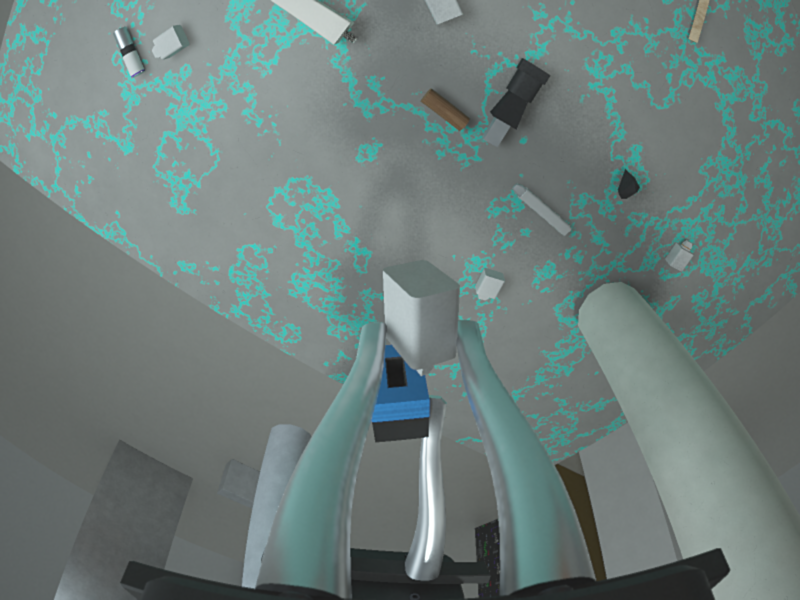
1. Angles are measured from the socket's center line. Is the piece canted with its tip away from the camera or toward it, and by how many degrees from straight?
Tip toward the camera, 10°
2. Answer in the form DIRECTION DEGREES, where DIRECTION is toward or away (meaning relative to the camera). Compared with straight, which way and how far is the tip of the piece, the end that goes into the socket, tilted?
toward 10
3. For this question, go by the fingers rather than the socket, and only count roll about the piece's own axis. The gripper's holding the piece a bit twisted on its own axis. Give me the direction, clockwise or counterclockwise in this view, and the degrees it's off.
Counterclockwise, 27°
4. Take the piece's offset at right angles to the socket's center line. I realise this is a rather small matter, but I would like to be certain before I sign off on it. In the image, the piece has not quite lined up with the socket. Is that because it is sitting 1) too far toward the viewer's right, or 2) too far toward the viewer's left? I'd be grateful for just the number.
1
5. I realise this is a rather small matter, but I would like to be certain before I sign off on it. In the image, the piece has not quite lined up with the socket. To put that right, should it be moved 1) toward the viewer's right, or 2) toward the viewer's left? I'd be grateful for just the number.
2
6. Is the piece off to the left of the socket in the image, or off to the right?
It's off to the right.
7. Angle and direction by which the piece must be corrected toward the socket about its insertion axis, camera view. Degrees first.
20° clockwise
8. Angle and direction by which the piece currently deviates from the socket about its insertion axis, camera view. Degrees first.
20° counterclockwise
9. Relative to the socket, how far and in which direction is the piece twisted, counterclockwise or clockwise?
It's twisted 20° counterclockwise.
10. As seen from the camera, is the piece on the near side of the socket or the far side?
near
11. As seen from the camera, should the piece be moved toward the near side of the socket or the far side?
far
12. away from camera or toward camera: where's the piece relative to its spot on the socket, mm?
toward camera, 9 mm
